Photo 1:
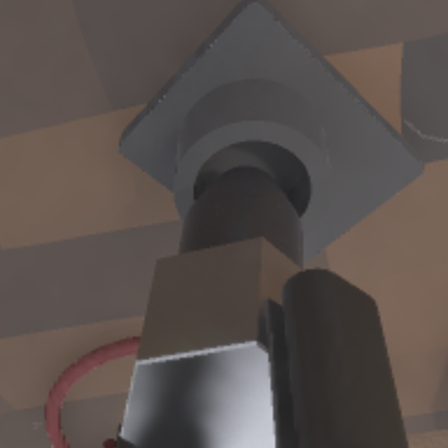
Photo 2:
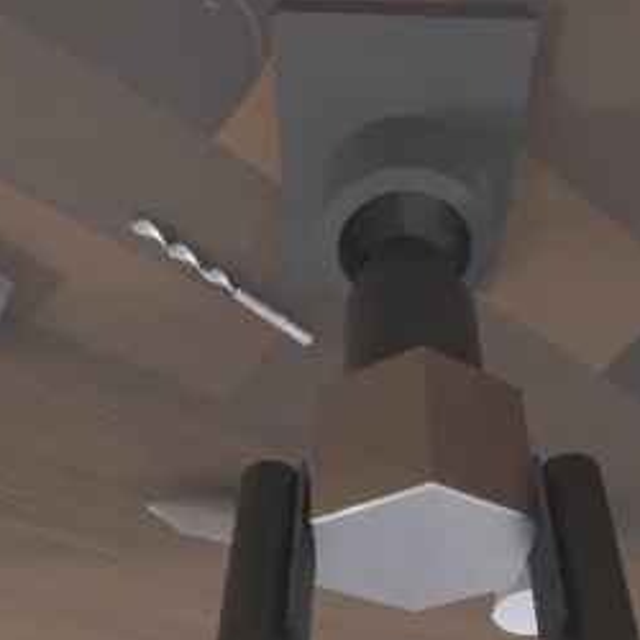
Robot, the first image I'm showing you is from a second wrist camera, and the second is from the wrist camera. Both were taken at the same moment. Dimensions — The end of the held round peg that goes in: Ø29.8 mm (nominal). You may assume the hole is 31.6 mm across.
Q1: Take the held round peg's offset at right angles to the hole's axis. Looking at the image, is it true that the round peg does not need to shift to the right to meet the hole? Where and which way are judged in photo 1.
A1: No
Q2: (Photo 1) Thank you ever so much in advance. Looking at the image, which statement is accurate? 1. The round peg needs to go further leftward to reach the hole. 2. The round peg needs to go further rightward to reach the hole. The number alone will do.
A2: 2
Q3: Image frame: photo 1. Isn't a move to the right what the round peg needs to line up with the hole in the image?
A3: Yes
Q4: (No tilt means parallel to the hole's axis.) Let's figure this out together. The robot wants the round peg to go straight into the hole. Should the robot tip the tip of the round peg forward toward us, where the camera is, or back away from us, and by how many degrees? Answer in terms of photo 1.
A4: Forward toward us, 1.6 degrees.
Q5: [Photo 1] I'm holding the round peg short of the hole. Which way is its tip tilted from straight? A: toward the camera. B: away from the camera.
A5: B
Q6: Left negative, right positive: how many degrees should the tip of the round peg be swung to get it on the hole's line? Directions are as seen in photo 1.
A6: -3.1°
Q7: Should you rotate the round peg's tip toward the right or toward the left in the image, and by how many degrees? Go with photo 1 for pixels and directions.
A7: Toward the left, 3.1°
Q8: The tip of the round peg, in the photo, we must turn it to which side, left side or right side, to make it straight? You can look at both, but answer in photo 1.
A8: left
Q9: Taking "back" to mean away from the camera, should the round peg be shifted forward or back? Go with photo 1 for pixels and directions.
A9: back
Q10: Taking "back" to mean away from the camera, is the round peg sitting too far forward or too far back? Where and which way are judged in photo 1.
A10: too far forward
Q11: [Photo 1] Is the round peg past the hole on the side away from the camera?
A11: No
